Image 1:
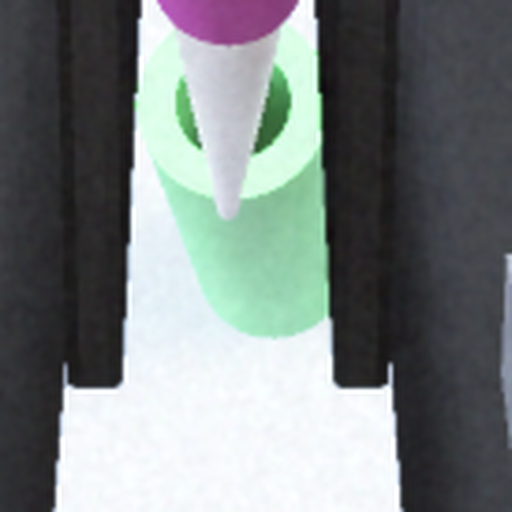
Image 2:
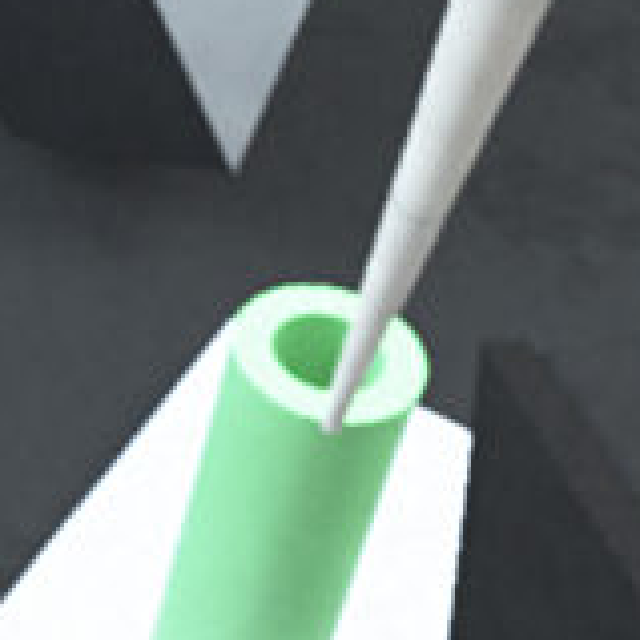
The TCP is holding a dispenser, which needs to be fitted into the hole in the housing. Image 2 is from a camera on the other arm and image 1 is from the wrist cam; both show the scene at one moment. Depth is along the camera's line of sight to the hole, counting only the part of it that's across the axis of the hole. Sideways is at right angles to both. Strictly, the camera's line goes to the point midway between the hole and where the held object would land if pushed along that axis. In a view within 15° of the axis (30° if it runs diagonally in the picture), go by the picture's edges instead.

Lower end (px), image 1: (227, 209)
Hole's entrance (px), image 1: (233, 101)
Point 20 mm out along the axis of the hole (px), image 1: (210, 14)
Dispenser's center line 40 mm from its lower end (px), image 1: (227, 9)
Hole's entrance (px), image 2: (328, 352)
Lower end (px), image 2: (331, 426)
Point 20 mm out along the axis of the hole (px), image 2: (403, 107)
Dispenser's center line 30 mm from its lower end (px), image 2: (486, 34)
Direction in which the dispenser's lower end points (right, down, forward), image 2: [-0.13, 0.74, 0.66]
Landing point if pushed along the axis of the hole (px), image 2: (330, 428)
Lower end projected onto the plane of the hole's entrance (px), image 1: (228, 210)
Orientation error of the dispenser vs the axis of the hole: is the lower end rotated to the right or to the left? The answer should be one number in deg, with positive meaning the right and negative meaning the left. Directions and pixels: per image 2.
-3
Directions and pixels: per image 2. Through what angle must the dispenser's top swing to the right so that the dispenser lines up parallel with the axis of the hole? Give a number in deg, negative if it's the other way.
-3
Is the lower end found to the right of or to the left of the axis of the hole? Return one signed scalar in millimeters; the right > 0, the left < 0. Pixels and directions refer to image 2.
1.5
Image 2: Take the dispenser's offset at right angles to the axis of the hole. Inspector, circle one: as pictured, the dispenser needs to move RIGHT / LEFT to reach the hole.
Left
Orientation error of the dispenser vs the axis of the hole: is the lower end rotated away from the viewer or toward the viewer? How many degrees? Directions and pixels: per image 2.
Toward, 3 degrees
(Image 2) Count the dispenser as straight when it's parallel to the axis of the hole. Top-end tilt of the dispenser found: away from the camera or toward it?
The top end is tilted 3° away from the camera.
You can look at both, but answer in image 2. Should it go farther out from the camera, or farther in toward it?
Farther out from the camera, 6.6 mm.
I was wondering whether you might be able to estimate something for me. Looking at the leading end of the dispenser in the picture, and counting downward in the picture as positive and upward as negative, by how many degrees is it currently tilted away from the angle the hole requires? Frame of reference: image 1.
+2°
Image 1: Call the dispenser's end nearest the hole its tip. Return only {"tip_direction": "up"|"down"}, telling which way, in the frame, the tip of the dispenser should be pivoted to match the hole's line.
{"tip_direction": "up"}
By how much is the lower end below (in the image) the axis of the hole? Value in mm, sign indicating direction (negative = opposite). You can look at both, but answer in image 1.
6.7
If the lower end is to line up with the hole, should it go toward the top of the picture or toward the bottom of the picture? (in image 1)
Up
